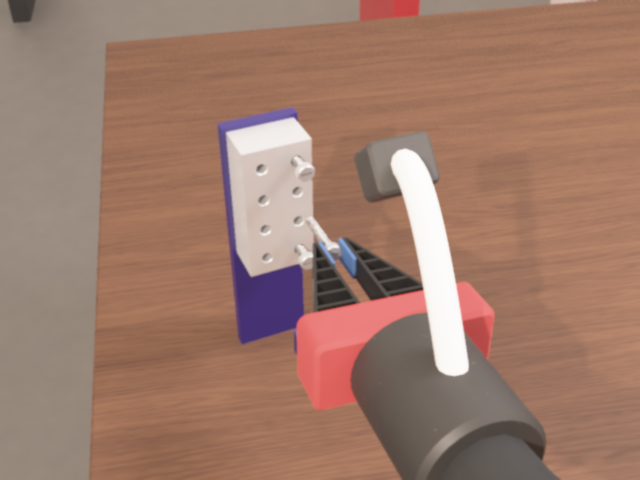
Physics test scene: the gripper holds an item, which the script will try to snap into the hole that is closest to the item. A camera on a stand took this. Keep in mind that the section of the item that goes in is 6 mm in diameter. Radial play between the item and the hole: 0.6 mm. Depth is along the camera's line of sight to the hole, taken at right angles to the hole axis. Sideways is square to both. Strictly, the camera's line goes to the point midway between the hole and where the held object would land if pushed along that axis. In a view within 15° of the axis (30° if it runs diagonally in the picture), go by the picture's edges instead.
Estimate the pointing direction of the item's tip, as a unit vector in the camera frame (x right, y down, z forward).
[-0.34, -0.49, 0.81]
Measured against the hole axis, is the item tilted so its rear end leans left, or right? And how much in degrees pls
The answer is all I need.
1° left
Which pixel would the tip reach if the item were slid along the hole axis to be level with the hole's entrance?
[306, 215]
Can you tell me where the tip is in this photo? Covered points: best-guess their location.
[310, 220]
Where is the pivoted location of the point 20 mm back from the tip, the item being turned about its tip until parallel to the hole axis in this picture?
[322, 237]
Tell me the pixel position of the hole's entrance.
[298, 221]
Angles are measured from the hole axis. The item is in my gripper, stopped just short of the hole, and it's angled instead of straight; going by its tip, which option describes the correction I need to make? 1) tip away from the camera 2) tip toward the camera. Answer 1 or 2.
2
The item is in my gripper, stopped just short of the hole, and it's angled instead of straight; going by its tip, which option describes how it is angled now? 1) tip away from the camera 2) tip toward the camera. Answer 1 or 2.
1
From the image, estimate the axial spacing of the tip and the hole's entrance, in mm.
6
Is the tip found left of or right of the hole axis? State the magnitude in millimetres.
6 mm right
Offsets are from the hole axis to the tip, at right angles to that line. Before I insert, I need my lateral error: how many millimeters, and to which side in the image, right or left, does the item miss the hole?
6 mm, right
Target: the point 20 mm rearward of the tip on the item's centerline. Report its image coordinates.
[320, 235]
